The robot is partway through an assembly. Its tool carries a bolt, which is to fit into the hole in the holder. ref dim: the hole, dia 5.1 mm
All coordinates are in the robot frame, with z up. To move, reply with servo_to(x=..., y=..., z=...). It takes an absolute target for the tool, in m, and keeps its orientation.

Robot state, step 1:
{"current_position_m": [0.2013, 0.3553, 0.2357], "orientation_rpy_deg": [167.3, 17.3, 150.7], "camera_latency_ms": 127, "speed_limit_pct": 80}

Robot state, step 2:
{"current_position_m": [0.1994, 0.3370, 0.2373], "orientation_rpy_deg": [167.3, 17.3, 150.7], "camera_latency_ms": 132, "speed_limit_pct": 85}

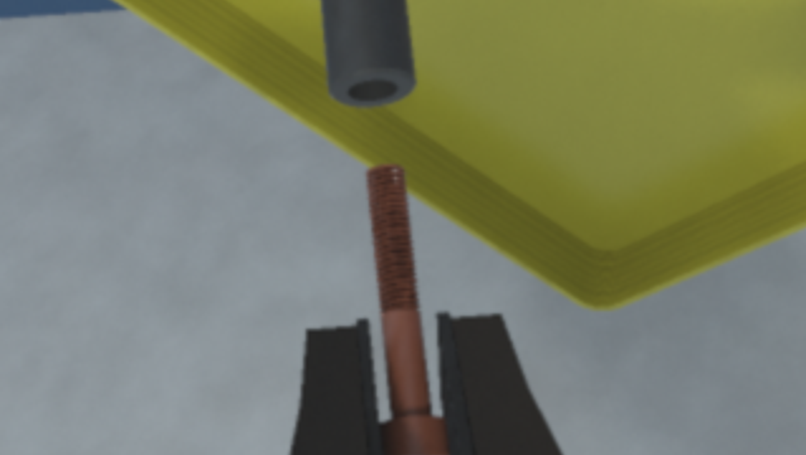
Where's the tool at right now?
[0.1994, 0.3370, 0.2373]
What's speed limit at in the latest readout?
85%
